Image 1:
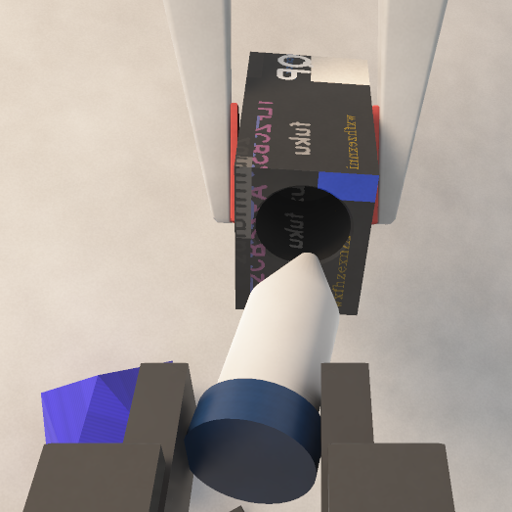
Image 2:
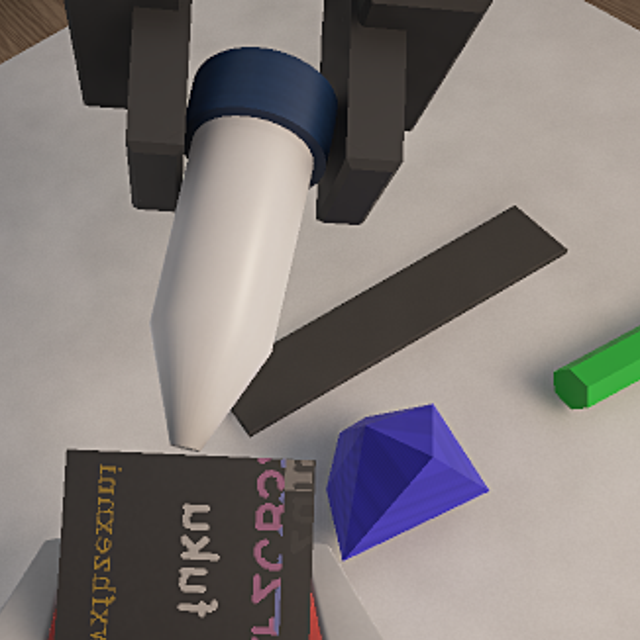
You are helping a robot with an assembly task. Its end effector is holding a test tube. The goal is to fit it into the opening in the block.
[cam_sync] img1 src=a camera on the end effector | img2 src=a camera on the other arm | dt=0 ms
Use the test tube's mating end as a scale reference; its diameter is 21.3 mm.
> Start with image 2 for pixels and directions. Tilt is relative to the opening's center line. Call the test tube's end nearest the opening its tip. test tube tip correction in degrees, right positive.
10.0
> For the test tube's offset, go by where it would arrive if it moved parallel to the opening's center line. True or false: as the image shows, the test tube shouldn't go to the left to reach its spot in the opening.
True
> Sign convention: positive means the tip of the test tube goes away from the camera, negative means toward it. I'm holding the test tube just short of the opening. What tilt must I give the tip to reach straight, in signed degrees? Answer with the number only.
-1.9
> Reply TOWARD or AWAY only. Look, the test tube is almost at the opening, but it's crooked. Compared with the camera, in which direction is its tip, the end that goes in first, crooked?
AWAY
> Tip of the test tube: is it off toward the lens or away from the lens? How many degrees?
Away from the lens, 1.9°
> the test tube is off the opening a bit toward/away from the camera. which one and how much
away, 7.1 mm
